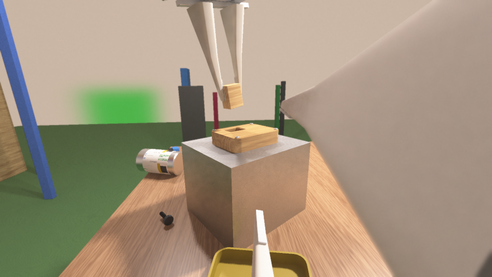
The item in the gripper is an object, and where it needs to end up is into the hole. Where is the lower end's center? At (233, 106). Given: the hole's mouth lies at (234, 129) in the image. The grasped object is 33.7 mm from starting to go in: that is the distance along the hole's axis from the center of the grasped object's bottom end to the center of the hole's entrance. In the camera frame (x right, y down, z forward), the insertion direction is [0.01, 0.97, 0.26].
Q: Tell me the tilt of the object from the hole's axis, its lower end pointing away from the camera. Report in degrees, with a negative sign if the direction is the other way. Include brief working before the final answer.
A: If it were straight, the object would be seen about 84° from end-on
It's seen about 79° from end-on
Its upper end leans 84 - 79 = 5° toward the camera, so its lower end points away from the camera
Answer: 5
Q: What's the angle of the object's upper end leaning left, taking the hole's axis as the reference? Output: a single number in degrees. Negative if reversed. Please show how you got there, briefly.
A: Lower end at (233, 106)
30 mm back along its center line: (229, 86)
If it were straight, that would be at (232, 85)
The difference has a component of 2.9 px left
At about 0.7 px/mm, that's 2.9 / 0.7 = 4.1 mm
Its upper end leans asin(4.1 / 30) = 8° that way, so its lower end points right
Answer: 8
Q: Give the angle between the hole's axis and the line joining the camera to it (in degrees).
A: 78°
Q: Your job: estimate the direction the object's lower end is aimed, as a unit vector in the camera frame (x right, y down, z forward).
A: [0.14, 0.93, 0.35]
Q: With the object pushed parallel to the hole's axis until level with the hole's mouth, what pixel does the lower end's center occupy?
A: (233, 129)
